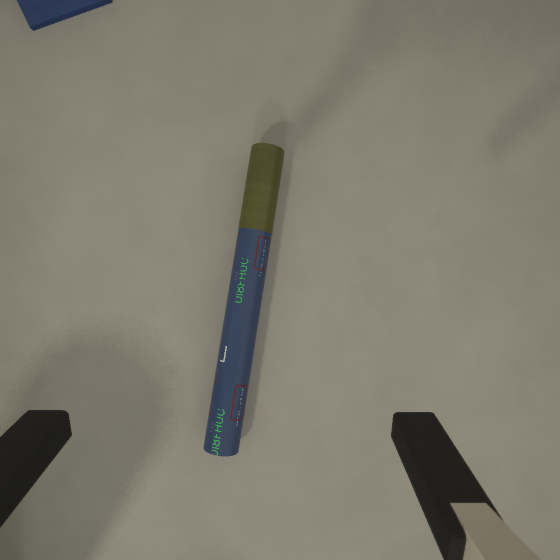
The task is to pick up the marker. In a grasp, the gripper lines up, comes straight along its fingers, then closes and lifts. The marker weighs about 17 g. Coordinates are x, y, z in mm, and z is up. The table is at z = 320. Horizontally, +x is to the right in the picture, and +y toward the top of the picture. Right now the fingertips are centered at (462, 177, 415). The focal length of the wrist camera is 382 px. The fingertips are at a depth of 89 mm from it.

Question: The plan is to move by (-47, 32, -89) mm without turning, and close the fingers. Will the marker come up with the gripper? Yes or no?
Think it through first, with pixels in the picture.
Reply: Open fingertips: (74, 295) and (232, 297)
Their height above the table: 6 mm
Way in: a finger hits the marker at (240, 312).
Answer: No

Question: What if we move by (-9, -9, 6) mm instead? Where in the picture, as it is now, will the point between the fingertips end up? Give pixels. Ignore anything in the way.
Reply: (184, 473)

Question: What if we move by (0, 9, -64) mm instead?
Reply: (250, 351)

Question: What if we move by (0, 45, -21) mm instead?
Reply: (242, 244)

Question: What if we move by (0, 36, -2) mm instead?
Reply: (234, 269)

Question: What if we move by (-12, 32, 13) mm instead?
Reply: (167, 284)

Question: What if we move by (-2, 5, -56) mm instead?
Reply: (244, 365)
